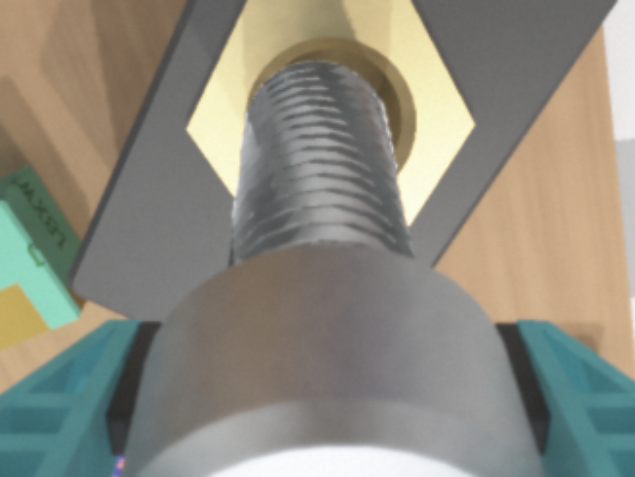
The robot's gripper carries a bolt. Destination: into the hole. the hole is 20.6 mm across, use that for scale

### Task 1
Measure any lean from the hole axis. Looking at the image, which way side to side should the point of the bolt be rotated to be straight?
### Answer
Right

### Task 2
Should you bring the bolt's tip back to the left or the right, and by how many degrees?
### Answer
The right, 2°

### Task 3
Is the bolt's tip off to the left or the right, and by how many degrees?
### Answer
The left, 2°

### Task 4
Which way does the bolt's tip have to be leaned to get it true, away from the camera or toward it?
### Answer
Away

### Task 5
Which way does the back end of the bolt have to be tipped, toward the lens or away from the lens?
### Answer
Toward the lens

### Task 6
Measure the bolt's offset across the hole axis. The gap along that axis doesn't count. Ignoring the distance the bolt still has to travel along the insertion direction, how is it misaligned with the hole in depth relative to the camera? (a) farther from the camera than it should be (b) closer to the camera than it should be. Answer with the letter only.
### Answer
b

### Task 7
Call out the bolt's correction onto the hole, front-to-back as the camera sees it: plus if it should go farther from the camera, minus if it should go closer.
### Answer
+0.7 mm

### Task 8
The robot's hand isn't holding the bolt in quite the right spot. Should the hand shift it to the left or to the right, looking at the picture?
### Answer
It should shift it to the right.
